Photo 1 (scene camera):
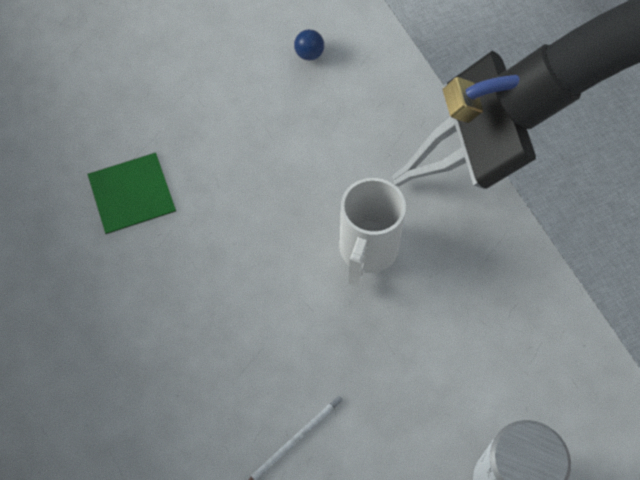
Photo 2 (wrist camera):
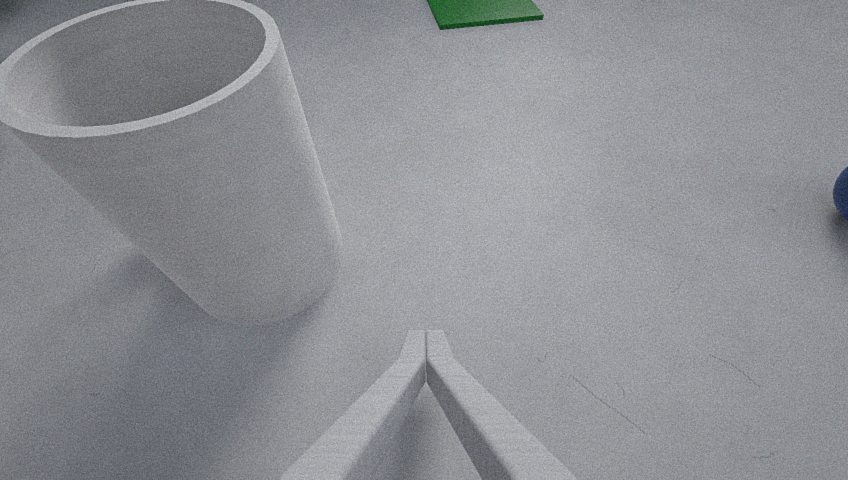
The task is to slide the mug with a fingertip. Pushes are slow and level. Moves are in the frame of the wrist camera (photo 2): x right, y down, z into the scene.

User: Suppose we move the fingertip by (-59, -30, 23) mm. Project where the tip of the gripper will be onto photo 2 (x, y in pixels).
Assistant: (286, 256)

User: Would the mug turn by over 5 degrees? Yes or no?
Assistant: No

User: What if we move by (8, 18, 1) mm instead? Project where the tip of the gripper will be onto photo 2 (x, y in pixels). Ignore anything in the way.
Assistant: (447, 390)

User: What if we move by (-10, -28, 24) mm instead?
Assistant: (402, 260)

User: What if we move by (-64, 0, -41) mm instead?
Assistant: (181, 383)
